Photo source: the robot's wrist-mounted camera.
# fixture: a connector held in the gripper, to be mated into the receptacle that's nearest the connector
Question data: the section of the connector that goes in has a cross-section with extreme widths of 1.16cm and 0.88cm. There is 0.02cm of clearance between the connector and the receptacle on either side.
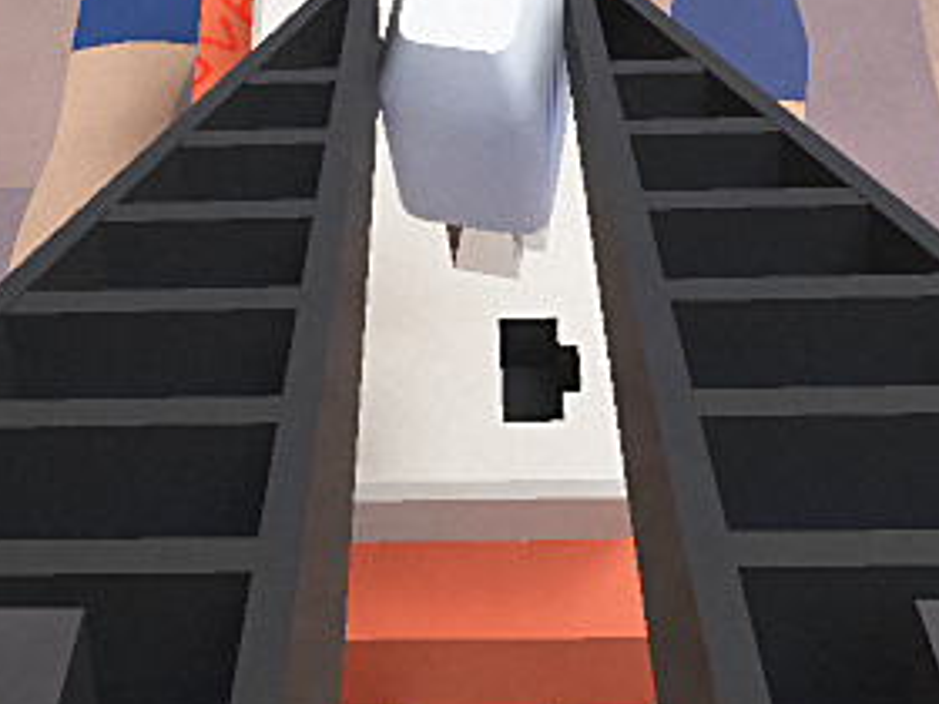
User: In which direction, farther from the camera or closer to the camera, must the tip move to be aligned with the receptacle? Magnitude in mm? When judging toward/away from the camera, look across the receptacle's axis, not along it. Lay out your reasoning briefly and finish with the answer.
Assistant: Tip at (496, 222), receptacle at (530, 368)
Gap along the axis ≈ 29.2 mm
Pushed straight in, it lands at (498, 336)
Its miss has a component of 31.7 px farther from the camera
Scale that way ≈ 8.58 px/mm
Offset = 31.7 / 8.58 = 3.7 mm
So: closer, 3.7 mm

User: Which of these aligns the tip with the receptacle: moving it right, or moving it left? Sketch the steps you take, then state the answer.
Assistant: Tip at (496, 222), receptacle at (530, 368)
Gap along the axis ≈ 29.2 mm
Pushed straight in, it lands at (498, 336)
Its miss has a component of 32.1 px left
Scale that way ≈ 8.7 px/mm
Offset = 32.1 / 8.7 = 3.7 mm
So: right

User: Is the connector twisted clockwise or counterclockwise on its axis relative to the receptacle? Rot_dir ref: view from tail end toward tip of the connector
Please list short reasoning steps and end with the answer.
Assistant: Across its tip, its midline runs from (454, 216) to (538, 229)
Matched to the receptacle, that would run from (453, 224) to (539, 220)
So it's rolled about 12° clockwise
So: clockwise

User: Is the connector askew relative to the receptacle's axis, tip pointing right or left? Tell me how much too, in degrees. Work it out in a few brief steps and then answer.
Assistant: Tip at (496, 222)
30 mm back along its center line: (475, 66)
If it were straight, that would be at (492, 70)
The difference has a component of 17.9 px left
At about 11.25 px/mm, that's 17.9 / 11.25 = 1.6 mm
Its tail end leans asin(1.6 / 30) = 3° that way, so its tip points right
So: right, 3°

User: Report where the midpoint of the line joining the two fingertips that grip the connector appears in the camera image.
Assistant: (471, 8)

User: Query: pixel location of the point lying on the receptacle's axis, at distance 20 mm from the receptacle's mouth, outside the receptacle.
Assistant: (532, 295)

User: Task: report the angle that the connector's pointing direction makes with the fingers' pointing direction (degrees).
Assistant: 59°

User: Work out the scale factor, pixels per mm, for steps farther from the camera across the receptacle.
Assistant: 8.7

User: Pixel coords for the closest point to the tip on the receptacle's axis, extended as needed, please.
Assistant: (532, 257)
